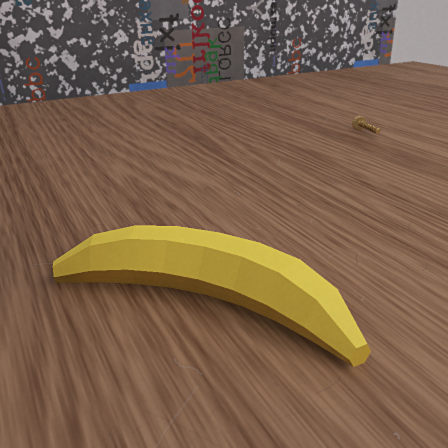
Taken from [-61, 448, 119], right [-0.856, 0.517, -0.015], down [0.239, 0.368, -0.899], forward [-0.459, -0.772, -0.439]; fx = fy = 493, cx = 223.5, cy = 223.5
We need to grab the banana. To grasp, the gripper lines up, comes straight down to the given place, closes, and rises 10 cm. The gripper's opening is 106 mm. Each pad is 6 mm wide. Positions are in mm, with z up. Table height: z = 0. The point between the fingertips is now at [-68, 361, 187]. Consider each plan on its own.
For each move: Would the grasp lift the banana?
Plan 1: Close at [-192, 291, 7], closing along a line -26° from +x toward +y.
No
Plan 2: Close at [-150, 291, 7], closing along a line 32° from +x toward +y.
Yes
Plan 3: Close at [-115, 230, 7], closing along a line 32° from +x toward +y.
No
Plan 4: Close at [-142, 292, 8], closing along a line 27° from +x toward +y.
Yes
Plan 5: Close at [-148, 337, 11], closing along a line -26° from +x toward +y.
No
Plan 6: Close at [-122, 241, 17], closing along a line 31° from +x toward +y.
No
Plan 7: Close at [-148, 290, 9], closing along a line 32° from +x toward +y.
Yes
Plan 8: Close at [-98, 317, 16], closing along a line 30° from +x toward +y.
No
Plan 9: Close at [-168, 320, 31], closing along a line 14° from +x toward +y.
No
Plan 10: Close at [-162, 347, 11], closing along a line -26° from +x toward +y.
No
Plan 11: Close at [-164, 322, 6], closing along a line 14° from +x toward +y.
Yes
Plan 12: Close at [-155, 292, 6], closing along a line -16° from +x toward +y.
Yes
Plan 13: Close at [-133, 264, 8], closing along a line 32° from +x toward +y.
Yes
